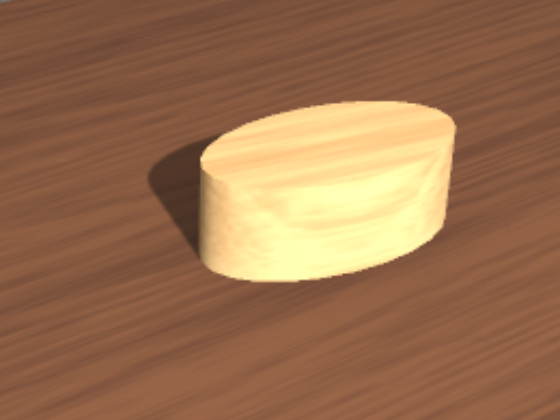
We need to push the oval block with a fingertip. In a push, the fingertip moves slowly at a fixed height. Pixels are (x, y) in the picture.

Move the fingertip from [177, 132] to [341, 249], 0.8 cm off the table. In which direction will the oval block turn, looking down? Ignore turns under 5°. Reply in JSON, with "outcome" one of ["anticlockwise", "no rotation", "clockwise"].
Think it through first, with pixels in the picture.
In the picture, it goes mostly right.
The center of mass is at [327, 188]. Projected to the push's height, it's at [326, 208].
The push's line passes below the center of mass.
Pushing right, below the center of mass, turns it counterclockwise.
Answer: {"outcome": "anticlockwise"}
